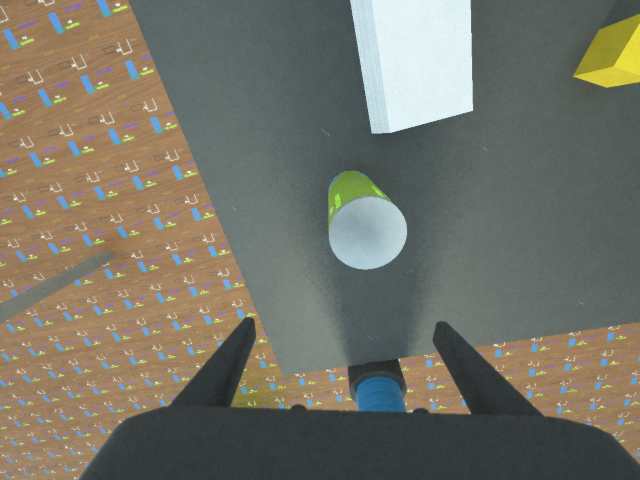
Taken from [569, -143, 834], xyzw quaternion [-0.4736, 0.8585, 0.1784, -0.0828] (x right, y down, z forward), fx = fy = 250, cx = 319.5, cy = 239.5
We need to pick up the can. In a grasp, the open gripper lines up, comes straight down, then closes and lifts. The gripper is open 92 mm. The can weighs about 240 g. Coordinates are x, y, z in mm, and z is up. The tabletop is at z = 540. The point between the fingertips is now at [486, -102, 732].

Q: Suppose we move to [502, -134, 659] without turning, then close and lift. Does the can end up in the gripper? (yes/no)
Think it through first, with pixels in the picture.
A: Open fingertips: [303, 225] and [428, 227]
Their height above the table: 119 mm
Way in: clear.
The fingers overlap it by 15 mm from their tips.
Width at the pads: 52 mm
Once gripped, the pads press on it head-on.
Weight: about 240 g
Center of mass: [356, 208], 1 mm horizontally from the middle of where it's gripped
The pads can hold that.
Answer: yes
